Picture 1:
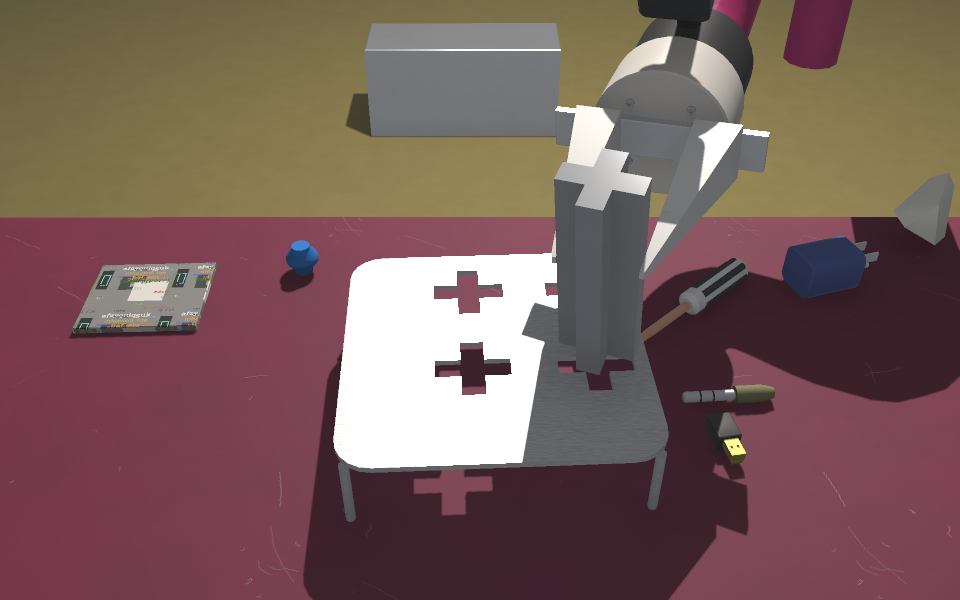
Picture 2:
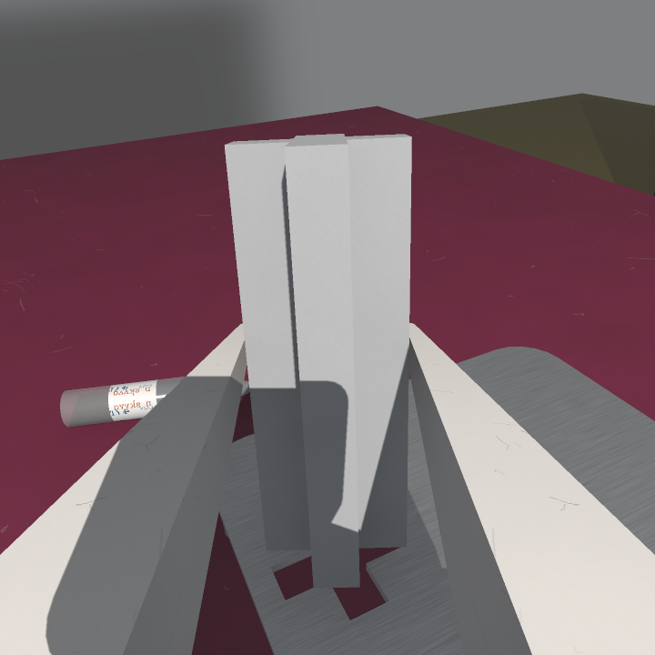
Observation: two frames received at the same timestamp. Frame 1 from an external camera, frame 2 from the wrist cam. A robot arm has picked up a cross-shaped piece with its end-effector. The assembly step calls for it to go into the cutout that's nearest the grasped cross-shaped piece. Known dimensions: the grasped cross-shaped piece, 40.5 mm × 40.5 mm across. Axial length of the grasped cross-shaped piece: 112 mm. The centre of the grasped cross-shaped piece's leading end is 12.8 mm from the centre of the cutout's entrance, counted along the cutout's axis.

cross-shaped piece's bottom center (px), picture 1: (599, 343)
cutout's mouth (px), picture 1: (596, 363)
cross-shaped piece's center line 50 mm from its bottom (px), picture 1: (600, 277)
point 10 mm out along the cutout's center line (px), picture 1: (597, 349)
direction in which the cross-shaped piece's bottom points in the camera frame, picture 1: [0.08, 0.68, 0.73]
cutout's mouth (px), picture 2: (338, 555)
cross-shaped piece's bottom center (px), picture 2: (336, 533)
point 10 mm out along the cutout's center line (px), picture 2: (336, 534)
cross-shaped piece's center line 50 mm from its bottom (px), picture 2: (329, 384)
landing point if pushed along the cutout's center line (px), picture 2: (338, 561)
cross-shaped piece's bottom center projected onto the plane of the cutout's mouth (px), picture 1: (597, 361)
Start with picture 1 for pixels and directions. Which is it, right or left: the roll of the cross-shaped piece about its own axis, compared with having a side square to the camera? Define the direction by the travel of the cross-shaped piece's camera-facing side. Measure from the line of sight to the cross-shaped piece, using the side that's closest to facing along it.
left
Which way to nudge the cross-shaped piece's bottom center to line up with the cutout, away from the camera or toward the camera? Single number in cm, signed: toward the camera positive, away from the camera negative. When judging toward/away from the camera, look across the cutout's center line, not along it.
0.18
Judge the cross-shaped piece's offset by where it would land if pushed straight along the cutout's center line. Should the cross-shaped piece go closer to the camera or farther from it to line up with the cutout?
Closer
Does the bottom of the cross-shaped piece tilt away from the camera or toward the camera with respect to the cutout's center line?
away
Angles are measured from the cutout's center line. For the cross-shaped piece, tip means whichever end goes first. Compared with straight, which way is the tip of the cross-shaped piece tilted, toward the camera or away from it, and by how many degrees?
Away from the camera, 9°
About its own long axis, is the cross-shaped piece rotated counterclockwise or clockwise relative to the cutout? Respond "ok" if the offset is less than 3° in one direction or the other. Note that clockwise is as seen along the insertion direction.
clockwise
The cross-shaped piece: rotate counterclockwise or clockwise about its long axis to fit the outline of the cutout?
counterclockwise
